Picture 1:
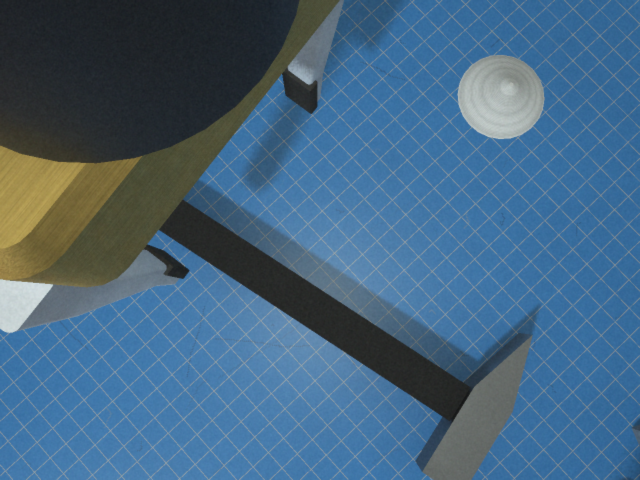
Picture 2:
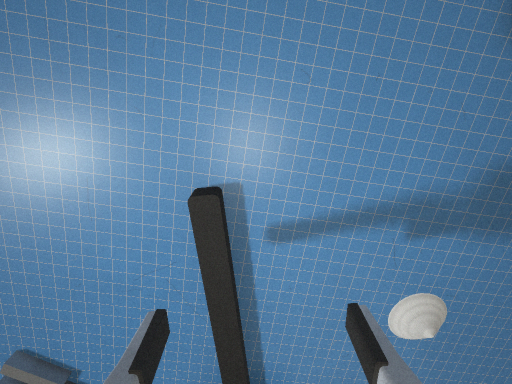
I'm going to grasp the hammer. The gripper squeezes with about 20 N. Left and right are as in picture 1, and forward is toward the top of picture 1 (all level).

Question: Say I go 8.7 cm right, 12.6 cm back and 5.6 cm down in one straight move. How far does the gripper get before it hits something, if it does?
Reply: About 15.3 cm
